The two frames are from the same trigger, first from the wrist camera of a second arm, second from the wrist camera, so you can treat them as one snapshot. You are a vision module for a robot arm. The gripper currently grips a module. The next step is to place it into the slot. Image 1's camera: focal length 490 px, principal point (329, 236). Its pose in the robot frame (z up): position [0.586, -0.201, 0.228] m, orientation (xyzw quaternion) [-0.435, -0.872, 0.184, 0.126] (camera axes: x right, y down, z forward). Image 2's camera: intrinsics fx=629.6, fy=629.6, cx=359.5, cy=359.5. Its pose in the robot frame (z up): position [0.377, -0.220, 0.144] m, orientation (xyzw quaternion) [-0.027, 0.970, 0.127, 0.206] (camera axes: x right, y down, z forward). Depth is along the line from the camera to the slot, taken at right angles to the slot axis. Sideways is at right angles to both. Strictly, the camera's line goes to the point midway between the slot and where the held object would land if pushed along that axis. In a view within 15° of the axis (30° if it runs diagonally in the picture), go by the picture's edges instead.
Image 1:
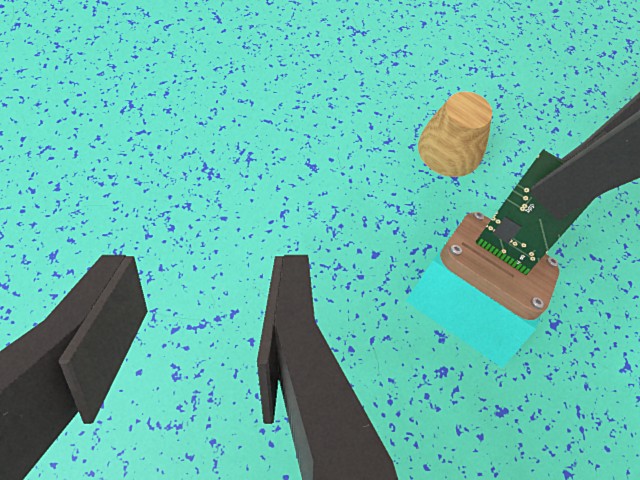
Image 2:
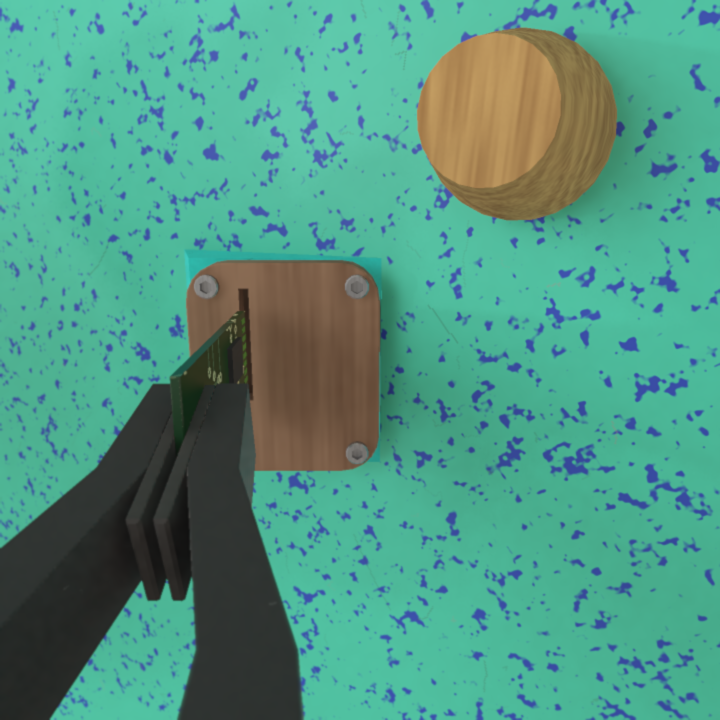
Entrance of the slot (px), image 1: (487, 259)
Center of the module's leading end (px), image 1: (500, 258)
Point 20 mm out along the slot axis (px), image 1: (510, 230)
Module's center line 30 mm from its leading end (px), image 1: (537, 211)
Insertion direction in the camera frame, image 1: [-0.29, 0.68, 0.67]
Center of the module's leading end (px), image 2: (243, 367)
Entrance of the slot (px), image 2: (245, 345)
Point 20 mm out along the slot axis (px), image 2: (229, 367)
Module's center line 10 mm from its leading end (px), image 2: (235, 379)
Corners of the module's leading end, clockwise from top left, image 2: (237, 310), (244, 310), (249, 420), (243, 420)
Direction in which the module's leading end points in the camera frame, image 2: [0.00, -0.26, 0.97]
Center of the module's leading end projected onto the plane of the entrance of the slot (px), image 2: (247, 362)
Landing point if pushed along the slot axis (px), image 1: (495, 264)
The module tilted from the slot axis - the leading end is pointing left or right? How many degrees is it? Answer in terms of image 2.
0°
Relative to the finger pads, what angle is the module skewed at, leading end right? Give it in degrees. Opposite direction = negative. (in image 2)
0
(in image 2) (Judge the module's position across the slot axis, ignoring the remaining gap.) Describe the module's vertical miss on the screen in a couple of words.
Too far down
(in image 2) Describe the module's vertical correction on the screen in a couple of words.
Move it up
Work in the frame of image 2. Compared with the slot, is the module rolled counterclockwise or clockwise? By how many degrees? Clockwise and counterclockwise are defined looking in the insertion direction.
0°
